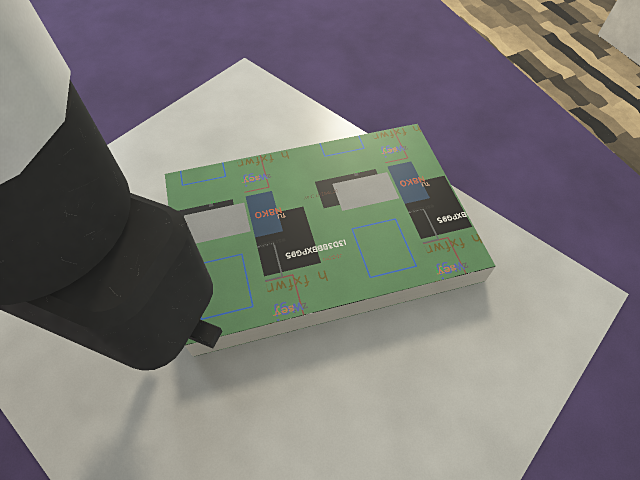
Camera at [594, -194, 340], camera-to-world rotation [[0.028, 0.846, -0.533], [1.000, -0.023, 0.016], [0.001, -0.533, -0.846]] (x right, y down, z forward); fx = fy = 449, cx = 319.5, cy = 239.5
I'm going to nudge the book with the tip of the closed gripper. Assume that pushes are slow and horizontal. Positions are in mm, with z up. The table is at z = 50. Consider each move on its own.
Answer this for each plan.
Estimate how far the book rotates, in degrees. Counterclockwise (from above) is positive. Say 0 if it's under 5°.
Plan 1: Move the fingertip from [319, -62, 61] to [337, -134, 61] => 9
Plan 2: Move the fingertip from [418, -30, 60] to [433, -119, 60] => -9
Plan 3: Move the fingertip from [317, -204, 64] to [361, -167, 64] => -16
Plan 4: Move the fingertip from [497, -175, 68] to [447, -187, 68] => 0
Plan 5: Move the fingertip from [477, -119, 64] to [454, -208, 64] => -14
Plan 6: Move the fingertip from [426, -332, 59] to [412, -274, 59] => 0
